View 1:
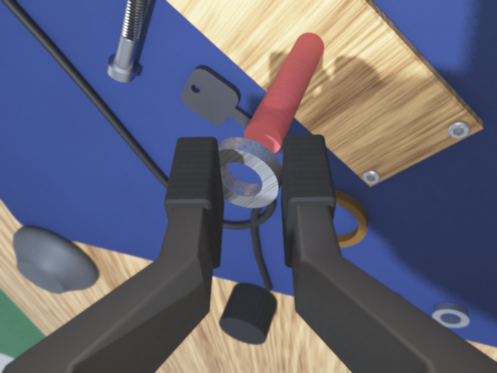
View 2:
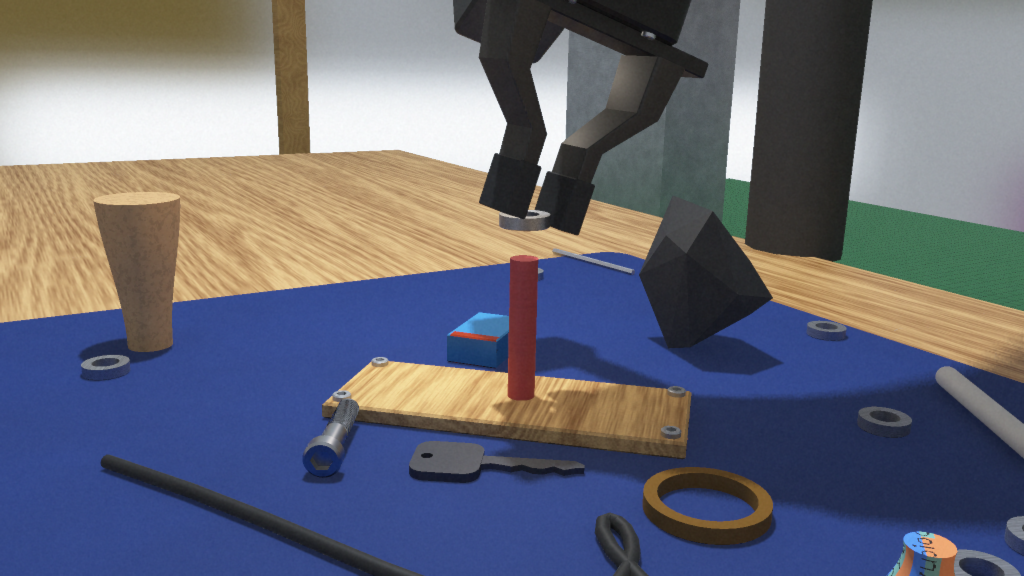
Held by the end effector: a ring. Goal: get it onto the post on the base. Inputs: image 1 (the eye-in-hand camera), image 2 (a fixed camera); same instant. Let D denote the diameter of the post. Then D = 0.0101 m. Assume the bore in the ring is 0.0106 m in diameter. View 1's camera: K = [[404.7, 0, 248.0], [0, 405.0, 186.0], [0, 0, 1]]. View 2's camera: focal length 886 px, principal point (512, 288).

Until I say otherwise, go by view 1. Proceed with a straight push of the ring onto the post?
Yes. It's lined up and straight, so slide it straight on.

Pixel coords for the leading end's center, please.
(247, 167)

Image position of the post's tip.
(262, 138)

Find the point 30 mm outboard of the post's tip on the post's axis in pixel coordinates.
(218, 225)

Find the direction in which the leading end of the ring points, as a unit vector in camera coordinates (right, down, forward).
[0.33, -0.67, 0.66]

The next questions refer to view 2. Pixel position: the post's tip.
(524, 258)

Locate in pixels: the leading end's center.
(524, 226)

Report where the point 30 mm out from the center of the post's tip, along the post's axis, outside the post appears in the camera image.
(526, 174)

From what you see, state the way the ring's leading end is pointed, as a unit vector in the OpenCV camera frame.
[-0.02, 0.97, 0.25]

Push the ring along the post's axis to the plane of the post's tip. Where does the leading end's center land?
(523, 258)

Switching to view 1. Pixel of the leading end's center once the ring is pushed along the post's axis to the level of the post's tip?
(262, 138)
